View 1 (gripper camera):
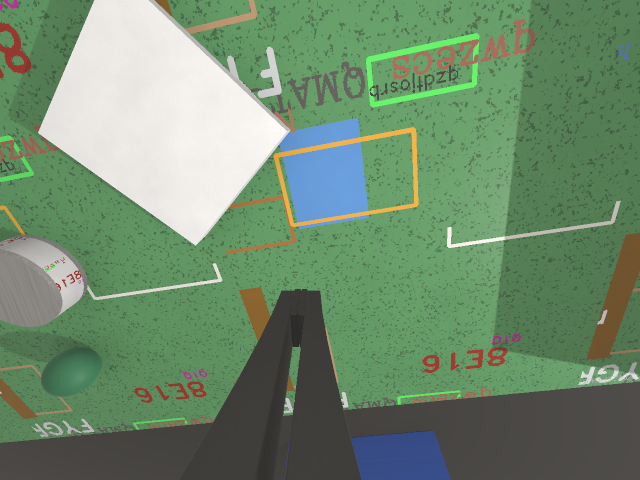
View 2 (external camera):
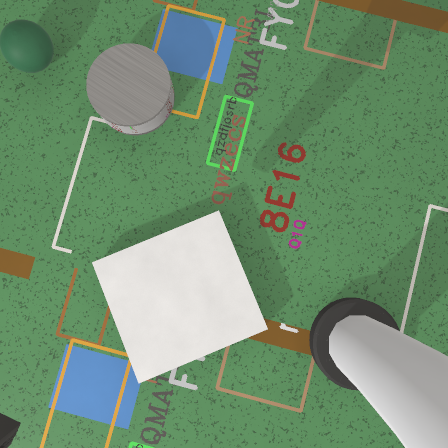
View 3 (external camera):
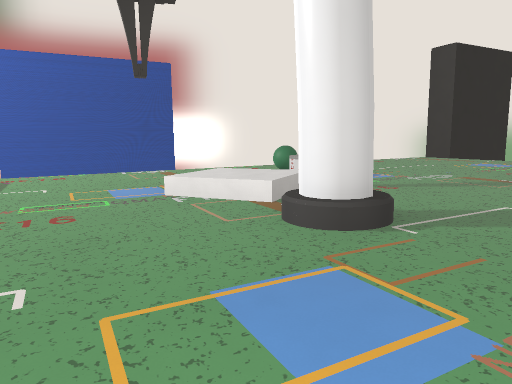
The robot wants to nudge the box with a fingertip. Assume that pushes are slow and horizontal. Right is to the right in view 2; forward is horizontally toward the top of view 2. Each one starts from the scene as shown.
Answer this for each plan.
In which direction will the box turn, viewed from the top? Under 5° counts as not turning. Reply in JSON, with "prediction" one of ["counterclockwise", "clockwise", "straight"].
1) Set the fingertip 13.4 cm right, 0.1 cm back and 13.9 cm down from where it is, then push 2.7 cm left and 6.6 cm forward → {"prediction": "straight"}
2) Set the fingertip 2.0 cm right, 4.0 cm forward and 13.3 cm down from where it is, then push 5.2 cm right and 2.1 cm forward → {"prediction": "straight"}
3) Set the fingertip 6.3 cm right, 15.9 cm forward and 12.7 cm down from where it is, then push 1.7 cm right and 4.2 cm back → {"prediction": "straight"}
